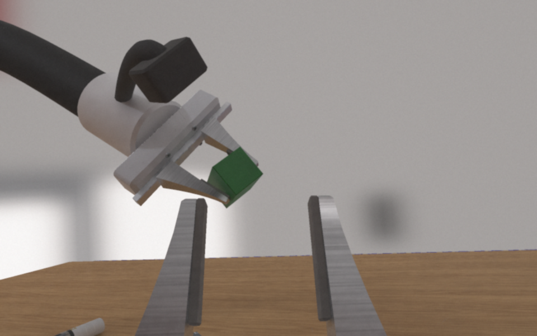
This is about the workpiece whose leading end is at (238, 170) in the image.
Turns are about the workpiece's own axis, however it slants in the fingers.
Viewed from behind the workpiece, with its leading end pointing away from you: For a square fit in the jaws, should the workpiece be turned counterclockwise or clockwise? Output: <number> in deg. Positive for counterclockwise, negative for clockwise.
-12

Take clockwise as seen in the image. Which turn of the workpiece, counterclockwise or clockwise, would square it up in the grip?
Counterclockwise

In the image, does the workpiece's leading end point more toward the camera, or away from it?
Toward

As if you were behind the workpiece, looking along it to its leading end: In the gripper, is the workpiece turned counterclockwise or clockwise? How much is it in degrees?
12° counterclockwise
